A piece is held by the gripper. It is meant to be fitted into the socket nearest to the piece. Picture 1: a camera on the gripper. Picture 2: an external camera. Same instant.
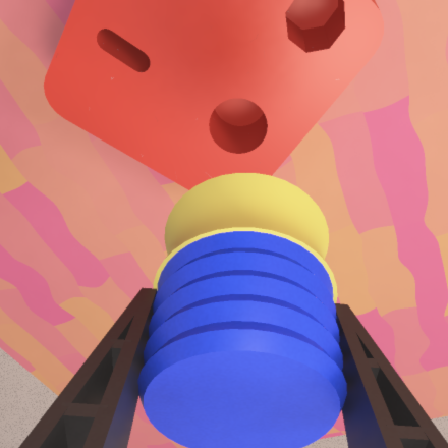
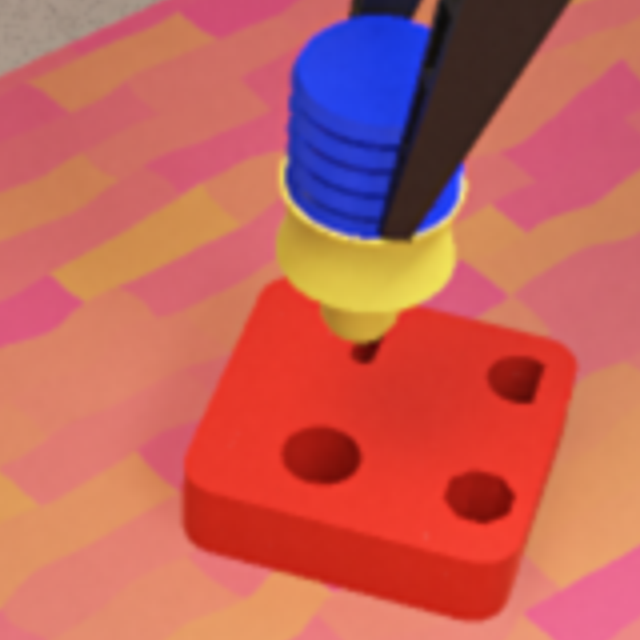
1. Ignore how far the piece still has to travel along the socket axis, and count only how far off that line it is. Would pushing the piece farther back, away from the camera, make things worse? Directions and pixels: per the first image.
No

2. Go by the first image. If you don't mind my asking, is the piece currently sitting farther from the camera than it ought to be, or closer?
closer

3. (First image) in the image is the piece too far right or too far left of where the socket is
too far right

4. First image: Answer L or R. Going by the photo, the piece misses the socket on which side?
R

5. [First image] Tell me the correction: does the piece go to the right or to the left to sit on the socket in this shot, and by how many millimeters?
To the left, 4.7 millimeters
